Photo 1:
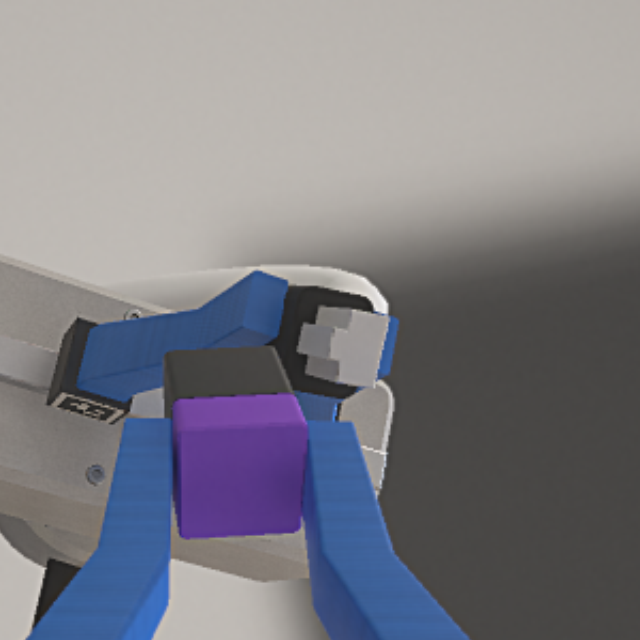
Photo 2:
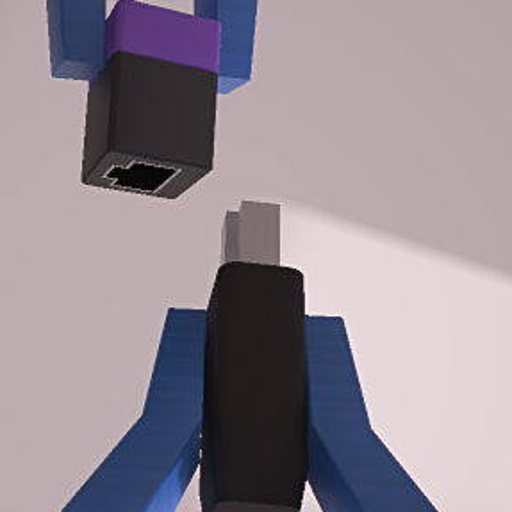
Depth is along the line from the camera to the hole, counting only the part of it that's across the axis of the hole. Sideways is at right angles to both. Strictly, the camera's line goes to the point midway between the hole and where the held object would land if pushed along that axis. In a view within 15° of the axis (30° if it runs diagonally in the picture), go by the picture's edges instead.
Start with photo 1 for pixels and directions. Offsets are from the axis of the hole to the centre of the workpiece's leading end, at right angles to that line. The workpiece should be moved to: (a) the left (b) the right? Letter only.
a
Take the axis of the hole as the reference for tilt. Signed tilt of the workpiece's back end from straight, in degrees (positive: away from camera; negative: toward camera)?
+16°
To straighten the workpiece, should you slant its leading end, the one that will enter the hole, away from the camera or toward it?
away
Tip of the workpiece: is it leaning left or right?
Right.
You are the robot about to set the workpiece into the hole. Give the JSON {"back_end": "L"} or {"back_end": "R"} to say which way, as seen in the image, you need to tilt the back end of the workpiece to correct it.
{"back_end": "R"}
